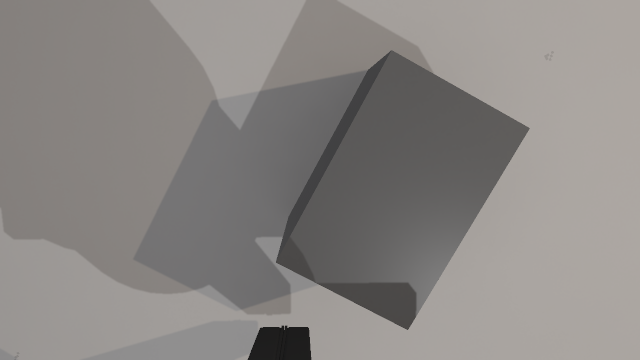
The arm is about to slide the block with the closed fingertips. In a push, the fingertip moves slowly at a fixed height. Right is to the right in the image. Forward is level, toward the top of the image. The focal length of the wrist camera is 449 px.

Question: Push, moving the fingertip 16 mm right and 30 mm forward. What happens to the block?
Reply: It slides along with almost no turn.
